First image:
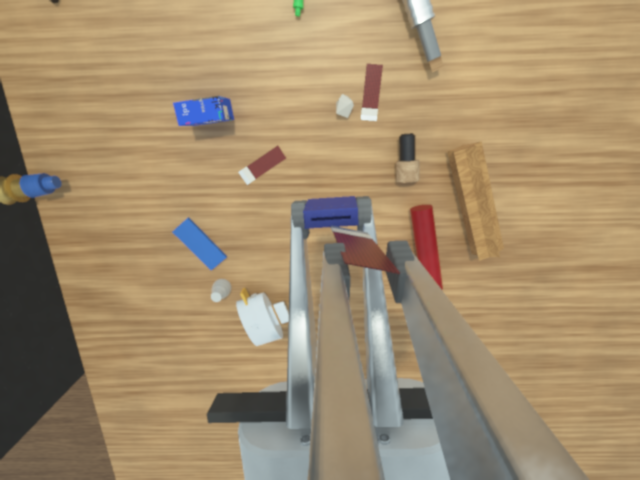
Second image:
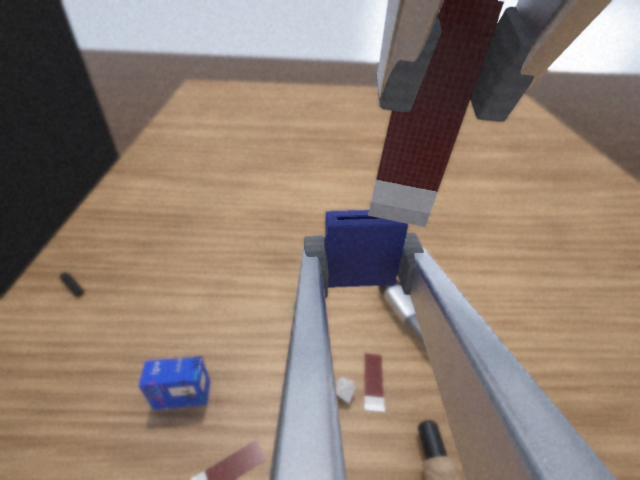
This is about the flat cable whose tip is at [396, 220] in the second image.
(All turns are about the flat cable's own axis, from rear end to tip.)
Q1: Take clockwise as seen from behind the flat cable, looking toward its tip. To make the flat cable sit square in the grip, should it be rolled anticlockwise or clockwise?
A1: Anticlockwise
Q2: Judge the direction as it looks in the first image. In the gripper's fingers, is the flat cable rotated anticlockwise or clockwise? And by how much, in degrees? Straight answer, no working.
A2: 14° clockwise
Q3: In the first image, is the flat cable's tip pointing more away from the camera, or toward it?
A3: Away
